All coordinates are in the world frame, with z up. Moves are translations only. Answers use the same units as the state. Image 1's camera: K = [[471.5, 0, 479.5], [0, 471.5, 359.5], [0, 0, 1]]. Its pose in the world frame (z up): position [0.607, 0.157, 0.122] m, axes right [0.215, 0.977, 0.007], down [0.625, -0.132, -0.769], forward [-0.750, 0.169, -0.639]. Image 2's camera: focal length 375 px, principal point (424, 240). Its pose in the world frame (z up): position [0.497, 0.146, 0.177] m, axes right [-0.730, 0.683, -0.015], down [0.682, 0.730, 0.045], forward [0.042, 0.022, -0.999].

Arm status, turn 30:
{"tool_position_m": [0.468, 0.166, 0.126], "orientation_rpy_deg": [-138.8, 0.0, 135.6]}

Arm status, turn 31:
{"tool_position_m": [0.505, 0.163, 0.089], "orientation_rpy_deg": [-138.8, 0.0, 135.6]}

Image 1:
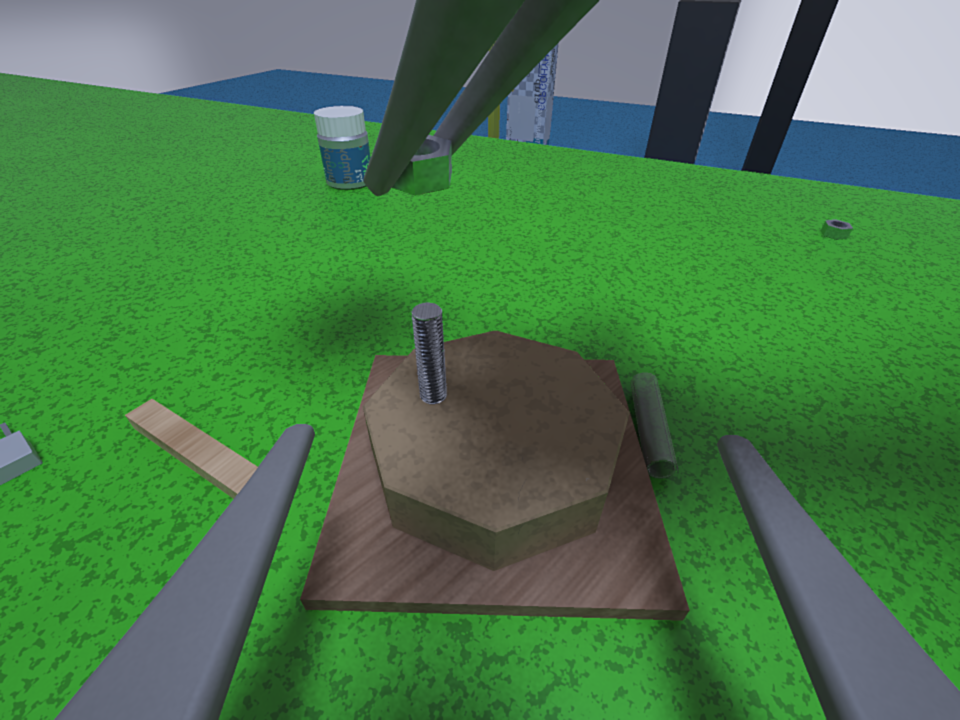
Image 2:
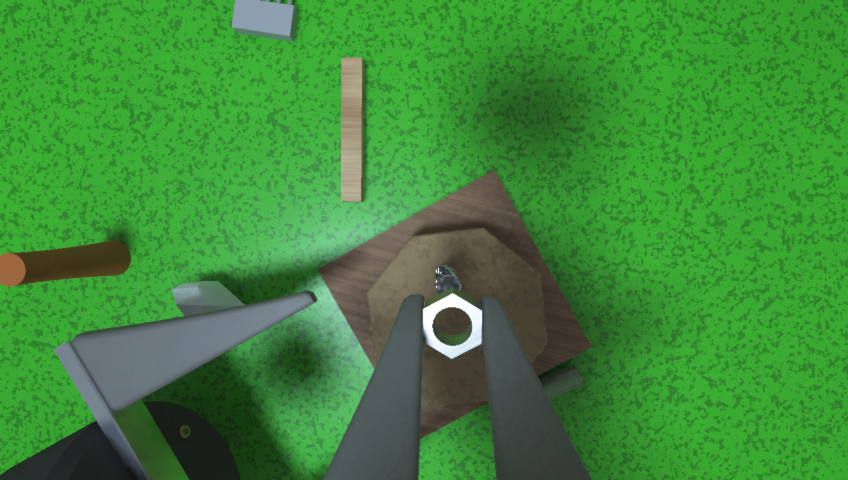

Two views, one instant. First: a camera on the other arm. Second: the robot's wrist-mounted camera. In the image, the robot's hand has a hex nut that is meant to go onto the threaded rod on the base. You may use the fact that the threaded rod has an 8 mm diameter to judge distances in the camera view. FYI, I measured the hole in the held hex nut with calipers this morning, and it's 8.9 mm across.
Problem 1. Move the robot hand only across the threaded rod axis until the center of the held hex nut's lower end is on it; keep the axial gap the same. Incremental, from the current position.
[-0.002, -0.001, 0.000]
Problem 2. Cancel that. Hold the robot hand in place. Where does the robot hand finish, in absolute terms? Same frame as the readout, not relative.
[0.505, 0.163, 0.089]
